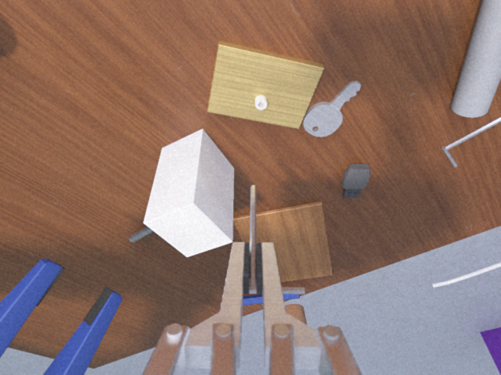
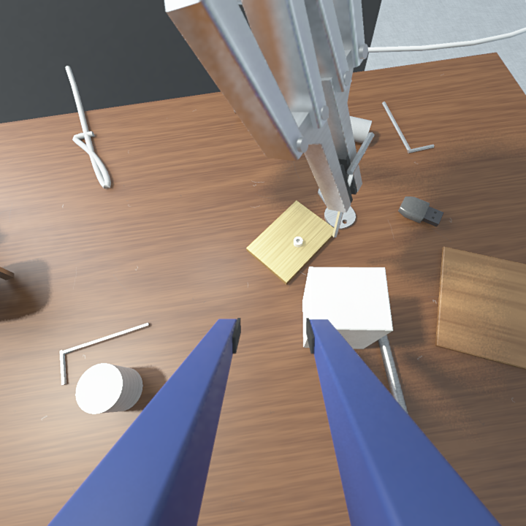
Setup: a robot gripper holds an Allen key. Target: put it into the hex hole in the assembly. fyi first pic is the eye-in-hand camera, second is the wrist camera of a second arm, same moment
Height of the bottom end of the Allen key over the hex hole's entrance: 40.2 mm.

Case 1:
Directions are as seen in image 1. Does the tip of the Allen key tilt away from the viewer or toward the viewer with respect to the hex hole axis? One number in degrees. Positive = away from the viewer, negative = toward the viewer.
1

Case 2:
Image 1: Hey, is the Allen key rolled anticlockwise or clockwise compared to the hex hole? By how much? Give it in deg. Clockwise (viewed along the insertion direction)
Hard to tell from this view: somewhere between 3 deg clockwise and 48 deg anticlockwise. A closer look or another angle would help.

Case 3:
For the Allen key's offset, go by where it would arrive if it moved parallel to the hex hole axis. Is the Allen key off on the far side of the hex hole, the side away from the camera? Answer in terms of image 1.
Yes

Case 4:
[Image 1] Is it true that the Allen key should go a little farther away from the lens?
No

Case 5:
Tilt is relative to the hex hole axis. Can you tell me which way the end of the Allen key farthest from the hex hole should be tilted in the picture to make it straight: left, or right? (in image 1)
Right

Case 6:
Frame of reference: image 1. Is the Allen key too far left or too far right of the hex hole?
left

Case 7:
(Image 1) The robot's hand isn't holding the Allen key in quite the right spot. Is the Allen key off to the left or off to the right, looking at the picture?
It's off to the left.
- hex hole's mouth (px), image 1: (261, 104)
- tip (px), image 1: (253, 186)
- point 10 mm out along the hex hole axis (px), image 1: (261, 114)
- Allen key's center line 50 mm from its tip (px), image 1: (253, 266)
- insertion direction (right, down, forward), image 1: [-0.02, -0.72, 0.69]
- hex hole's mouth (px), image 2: (298, 240)
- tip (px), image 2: (334, 235)
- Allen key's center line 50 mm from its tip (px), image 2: (347, 185)
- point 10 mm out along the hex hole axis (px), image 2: (298, 234)
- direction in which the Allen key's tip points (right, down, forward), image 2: [0.08, 0.39, 0.92]
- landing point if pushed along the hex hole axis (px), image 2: (326, 261)
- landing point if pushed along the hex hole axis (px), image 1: (251, 140)

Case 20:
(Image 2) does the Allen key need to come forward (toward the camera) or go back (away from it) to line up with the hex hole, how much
back, 12.7 mm

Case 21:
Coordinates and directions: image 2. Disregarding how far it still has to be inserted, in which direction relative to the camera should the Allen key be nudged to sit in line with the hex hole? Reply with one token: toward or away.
away
